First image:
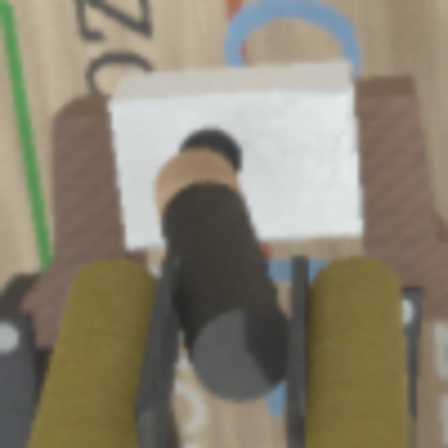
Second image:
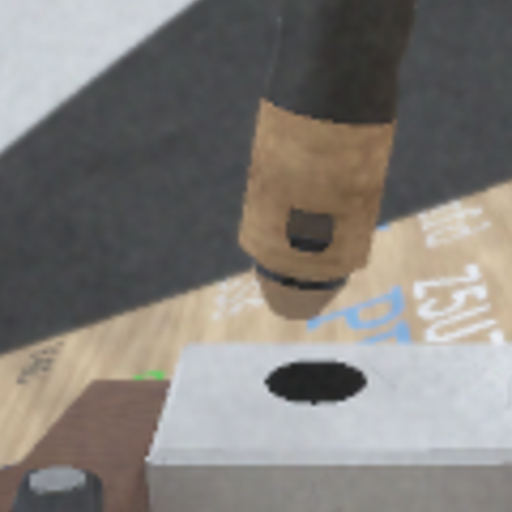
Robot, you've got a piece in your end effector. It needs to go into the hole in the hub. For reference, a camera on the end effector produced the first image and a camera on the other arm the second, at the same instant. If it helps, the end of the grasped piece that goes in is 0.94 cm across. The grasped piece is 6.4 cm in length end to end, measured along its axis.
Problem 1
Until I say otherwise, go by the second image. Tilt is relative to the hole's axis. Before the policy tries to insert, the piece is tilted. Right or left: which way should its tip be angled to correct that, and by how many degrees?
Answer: Right, 10 degrees
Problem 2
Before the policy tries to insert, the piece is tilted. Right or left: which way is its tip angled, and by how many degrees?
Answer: Left, 10 degrees
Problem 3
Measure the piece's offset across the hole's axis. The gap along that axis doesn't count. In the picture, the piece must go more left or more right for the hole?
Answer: More right
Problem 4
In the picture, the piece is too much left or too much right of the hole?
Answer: Too much left
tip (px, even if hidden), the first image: (192, 175)
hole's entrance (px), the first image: (210, 158)
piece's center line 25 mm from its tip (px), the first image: (208, 234)
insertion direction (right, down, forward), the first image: [-0.04, -0.31, 0.95]
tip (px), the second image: (293, 309)
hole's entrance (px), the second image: (316, 381)
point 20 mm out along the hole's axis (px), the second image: (312, 187)
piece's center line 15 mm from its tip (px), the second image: (319, 163)
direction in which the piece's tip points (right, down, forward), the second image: [-0.18, 0.94, 0.27]
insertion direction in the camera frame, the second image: [0.00, 0.96, 0.28]
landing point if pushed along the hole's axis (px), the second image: (295, 381)
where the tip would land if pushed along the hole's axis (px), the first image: (197, 159)
